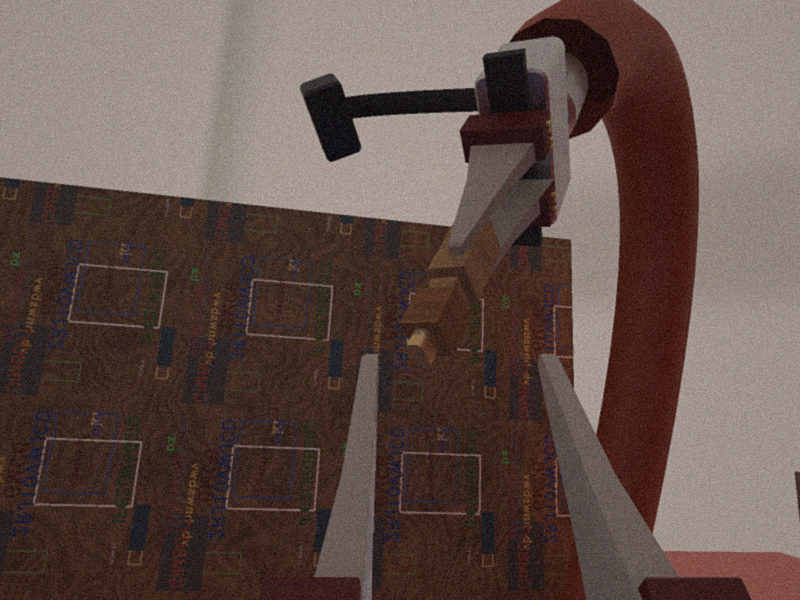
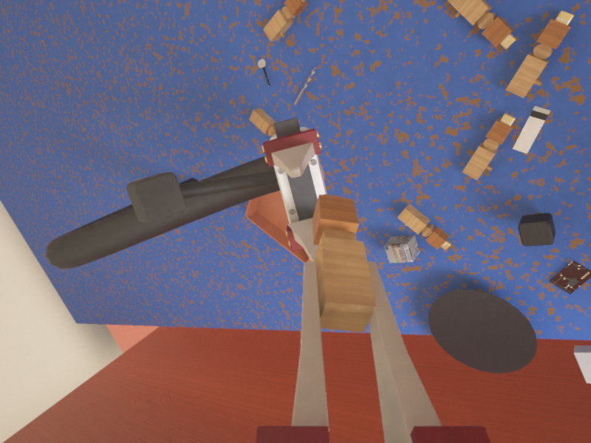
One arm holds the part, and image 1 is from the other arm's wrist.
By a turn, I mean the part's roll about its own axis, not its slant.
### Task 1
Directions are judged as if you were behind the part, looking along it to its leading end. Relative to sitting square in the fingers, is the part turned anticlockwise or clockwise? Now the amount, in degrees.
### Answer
Clockwise, 10°
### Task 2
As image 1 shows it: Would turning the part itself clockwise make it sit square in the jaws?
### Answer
Yes
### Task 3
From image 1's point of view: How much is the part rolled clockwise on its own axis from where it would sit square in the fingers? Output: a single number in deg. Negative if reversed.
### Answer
-10
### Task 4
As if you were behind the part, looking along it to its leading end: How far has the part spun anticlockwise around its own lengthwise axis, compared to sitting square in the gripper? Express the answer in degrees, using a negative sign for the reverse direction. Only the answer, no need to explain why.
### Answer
-10
